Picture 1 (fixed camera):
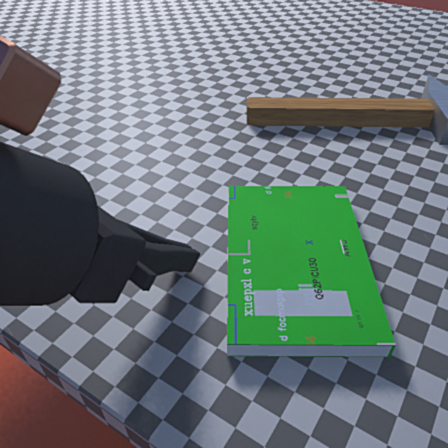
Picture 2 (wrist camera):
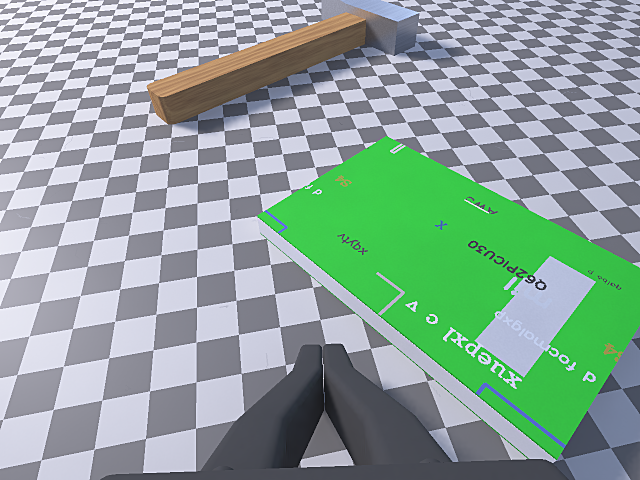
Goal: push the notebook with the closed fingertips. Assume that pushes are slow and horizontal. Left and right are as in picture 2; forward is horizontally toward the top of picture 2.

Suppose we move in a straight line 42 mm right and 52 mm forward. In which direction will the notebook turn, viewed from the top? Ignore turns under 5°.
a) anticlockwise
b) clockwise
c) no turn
b
